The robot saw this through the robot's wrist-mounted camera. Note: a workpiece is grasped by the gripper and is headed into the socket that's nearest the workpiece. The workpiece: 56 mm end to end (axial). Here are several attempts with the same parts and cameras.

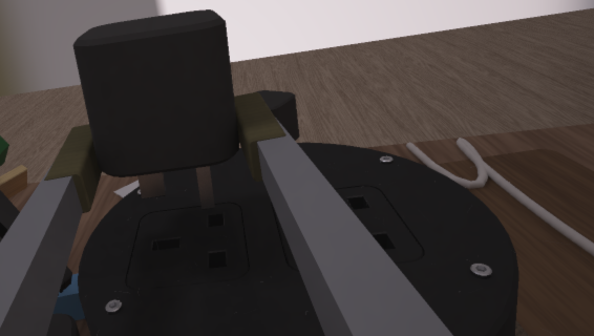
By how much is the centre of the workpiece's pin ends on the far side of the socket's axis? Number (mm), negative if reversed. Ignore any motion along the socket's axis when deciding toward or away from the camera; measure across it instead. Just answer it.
4
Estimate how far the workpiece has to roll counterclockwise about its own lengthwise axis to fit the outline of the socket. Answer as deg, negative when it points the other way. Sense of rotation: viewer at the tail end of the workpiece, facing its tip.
-4
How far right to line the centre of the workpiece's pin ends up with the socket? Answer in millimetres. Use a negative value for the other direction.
0
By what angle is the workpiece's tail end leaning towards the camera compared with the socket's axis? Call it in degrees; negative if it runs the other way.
-2

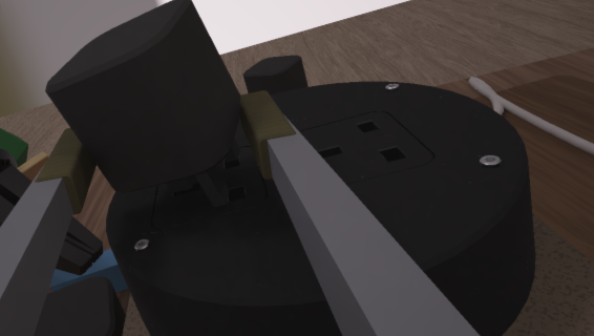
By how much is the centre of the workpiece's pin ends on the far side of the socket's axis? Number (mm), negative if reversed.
-5
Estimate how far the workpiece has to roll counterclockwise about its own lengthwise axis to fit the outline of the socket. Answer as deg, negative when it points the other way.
17
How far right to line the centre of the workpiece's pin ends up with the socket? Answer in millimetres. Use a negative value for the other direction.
1
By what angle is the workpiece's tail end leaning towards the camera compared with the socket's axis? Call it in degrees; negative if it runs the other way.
3

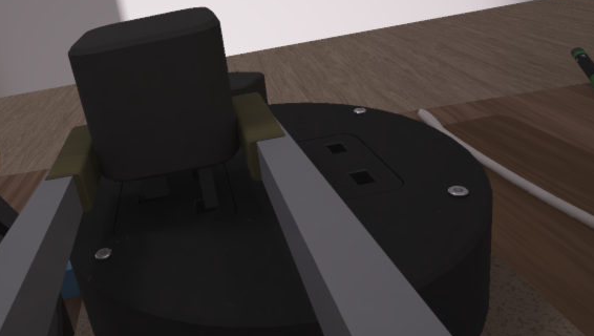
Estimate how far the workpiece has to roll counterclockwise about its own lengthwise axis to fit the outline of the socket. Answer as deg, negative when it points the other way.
0
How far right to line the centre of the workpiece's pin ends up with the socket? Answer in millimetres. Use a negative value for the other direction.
-2
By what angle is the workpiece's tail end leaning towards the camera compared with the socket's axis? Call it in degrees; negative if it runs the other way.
0

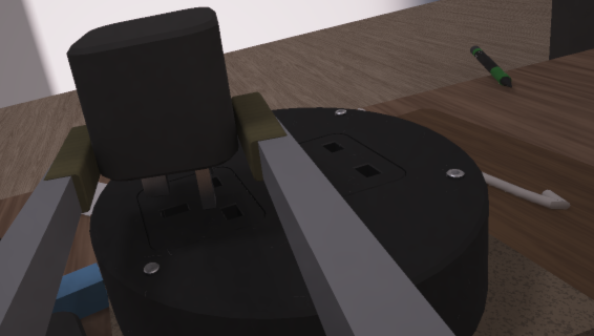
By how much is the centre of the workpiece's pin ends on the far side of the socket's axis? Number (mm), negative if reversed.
-4
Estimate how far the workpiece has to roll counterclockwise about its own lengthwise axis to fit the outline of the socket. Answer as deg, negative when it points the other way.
14
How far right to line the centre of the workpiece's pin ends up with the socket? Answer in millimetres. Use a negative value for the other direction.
4
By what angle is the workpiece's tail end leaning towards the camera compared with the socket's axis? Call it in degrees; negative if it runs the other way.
0

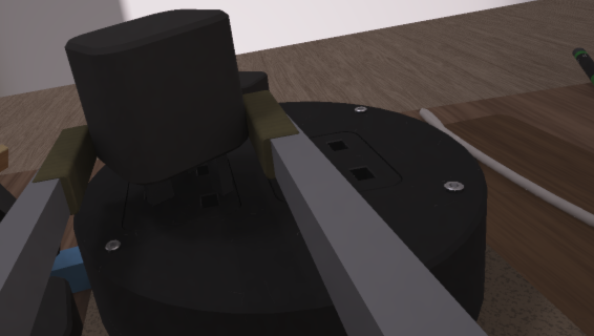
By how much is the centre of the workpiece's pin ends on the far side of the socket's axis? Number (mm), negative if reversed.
-5
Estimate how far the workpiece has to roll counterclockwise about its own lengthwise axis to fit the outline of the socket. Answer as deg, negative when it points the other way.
-28
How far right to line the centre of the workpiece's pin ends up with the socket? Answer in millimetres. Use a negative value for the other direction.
0
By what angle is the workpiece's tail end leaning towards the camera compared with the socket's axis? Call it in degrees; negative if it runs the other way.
0

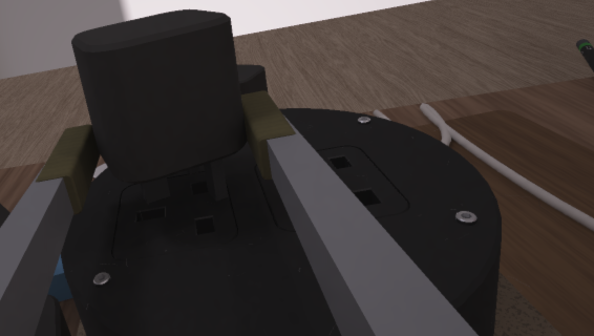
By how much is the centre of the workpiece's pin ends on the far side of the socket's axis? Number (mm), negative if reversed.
5
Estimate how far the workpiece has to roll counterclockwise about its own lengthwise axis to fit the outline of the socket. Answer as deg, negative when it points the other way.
-20
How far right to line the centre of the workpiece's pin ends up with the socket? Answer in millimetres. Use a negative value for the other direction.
-3
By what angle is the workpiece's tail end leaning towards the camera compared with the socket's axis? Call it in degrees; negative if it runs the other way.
-3
